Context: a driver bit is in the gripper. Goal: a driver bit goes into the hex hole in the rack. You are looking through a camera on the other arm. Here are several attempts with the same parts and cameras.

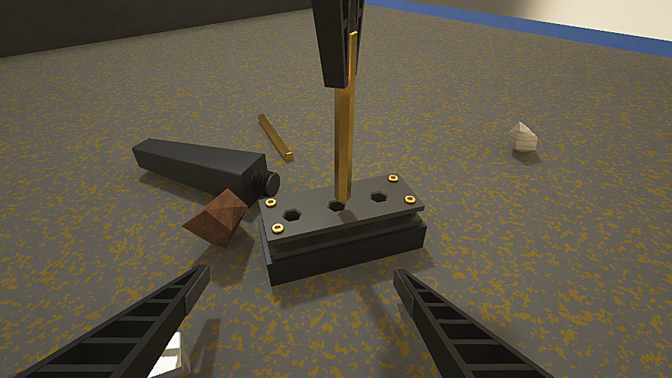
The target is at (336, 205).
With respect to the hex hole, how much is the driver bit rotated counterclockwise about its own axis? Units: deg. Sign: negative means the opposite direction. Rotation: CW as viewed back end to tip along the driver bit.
-19
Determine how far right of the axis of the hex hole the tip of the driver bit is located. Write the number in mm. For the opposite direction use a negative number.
2.8
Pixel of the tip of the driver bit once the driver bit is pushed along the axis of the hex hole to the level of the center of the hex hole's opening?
(342, 209)

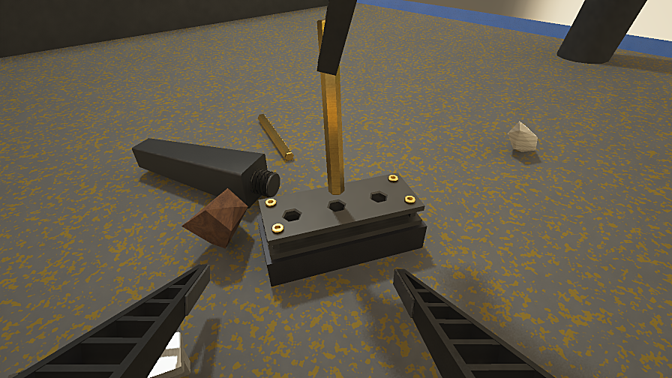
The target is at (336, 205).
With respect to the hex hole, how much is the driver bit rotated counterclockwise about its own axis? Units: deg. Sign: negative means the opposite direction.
-17
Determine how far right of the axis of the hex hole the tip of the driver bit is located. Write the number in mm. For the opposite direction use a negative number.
-0.1
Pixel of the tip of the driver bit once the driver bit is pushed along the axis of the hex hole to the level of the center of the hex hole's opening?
(336, 205)

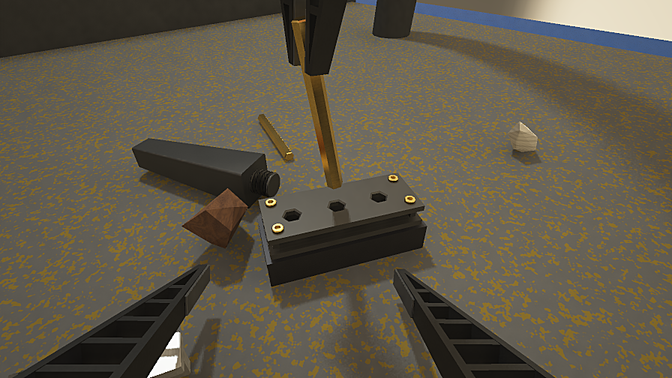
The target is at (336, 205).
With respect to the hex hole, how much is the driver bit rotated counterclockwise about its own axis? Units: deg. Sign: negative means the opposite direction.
0
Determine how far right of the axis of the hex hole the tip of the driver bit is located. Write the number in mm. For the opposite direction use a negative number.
-0.6
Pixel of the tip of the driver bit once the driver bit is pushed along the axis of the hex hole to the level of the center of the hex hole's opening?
(335, 202)

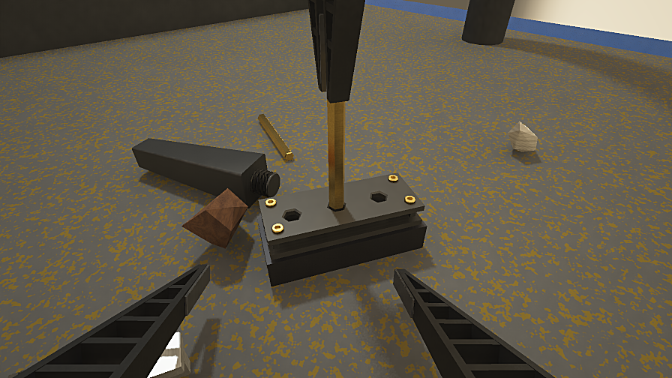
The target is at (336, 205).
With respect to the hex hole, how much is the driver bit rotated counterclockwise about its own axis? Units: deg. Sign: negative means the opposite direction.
0
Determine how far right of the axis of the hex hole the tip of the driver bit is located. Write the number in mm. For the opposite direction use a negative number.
0.0
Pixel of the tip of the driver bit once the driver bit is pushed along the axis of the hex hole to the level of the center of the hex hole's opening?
(336, 205)

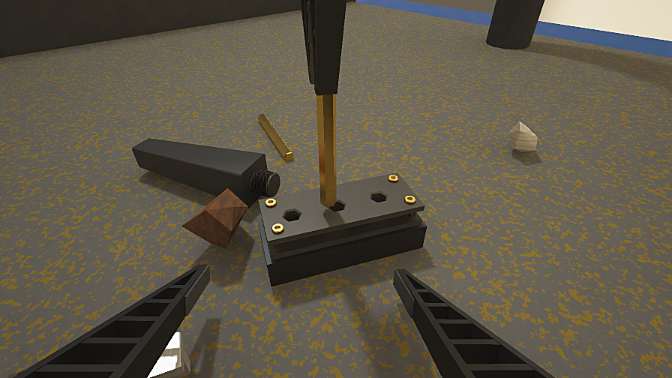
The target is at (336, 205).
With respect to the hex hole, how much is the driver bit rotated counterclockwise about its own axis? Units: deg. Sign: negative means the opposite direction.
-5
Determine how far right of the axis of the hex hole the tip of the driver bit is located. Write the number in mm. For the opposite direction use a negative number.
-4.0
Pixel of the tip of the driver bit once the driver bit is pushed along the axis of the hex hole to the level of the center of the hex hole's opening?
(328, 209)

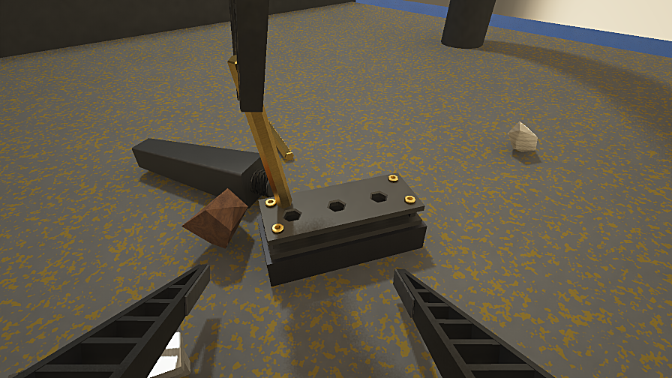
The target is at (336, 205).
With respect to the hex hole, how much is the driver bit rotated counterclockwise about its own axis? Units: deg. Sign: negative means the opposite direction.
5
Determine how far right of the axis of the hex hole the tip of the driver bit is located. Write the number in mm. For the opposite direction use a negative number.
-25.3
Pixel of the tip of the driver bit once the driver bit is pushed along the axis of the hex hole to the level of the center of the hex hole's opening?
(285, 204)

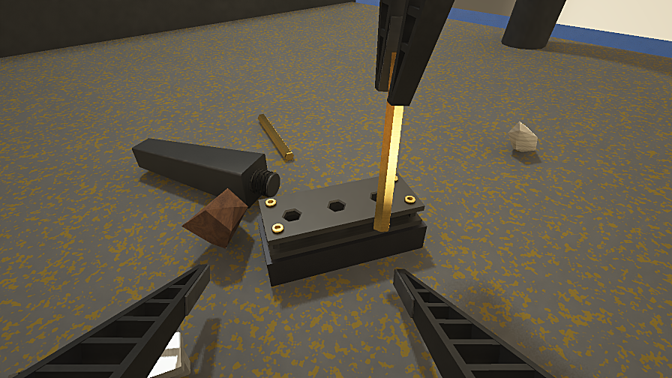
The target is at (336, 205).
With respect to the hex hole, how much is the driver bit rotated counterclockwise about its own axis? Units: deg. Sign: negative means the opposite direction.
-1
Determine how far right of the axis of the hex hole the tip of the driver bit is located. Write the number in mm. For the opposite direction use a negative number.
21.3
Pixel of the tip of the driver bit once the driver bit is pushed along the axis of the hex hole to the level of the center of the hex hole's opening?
(381, 231)

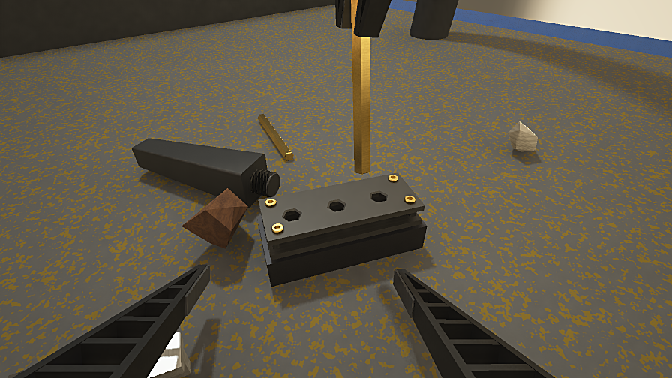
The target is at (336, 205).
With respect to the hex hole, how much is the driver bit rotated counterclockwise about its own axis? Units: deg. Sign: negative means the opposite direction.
9
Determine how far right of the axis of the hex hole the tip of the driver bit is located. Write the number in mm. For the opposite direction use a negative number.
11.4
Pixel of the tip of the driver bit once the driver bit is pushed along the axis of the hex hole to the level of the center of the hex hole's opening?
(360, 208)
